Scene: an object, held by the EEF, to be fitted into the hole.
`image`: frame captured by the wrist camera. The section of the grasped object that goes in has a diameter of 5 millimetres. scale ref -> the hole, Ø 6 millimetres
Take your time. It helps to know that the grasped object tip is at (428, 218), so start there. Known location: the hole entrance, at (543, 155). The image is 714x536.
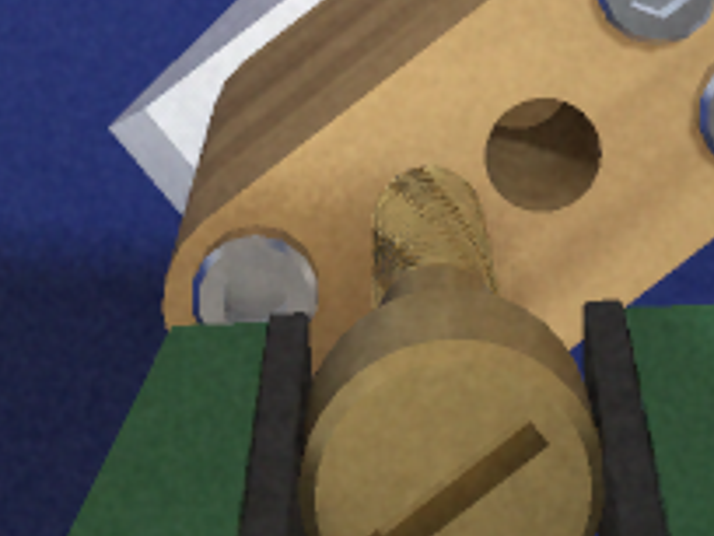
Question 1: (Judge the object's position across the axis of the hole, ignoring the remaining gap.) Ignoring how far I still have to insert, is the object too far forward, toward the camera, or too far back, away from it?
It's too far forward.

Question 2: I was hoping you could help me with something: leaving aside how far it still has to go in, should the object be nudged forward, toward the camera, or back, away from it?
back
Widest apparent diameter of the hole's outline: 117 px
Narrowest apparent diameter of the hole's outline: 112 px
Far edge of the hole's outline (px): (554, 210)
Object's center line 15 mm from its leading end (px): (440, 352)
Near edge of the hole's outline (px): (531, 99)
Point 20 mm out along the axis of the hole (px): (589, 304)
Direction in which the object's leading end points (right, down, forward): [-0.07, -0.10, 0.99]
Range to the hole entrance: 9.9 cm
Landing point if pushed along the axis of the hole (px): (419, 135)
